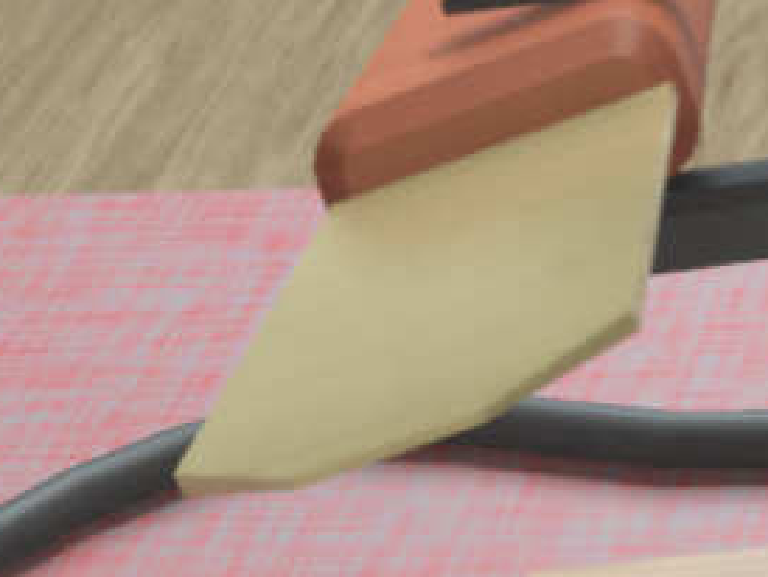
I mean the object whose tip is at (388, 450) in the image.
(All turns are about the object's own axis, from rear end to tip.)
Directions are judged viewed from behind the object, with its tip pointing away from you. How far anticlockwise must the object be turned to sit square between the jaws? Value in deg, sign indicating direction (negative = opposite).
12
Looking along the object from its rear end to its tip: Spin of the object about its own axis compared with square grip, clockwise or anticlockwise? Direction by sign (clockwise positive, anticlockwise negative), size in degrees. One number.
12
